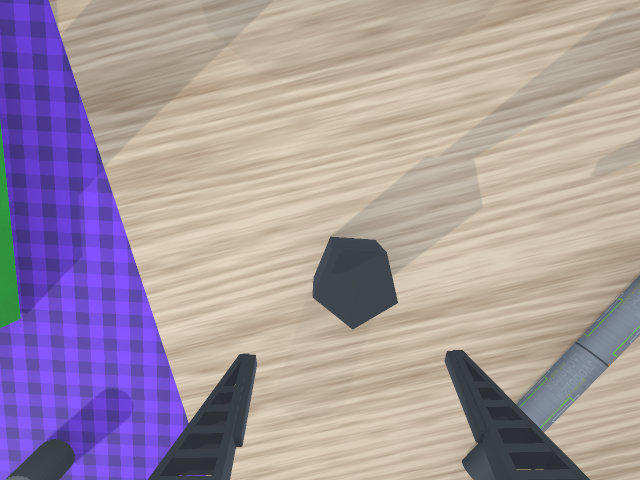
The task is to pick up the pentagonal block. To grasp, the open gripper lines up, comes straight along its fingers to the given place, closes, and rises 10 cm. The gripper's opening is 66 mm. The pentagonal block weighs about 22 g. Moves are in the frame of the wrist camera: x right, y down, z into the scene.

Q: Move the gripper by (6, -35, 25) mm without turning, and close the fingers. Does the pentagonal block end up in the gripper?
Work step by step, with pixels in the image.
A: Open fingertips: (282, 255) and (440, 252)
Their height above the table: 23 mm
Way in: clear.
The fingers overlap it by 8 mm from their tips.
Width at the pads: 26 mm
Once gripped, the pads press on it about 20° from head-on.
Weight: about 22 g
Center of mass: (353, 276)
The pads can hold that.
Answer: Yes
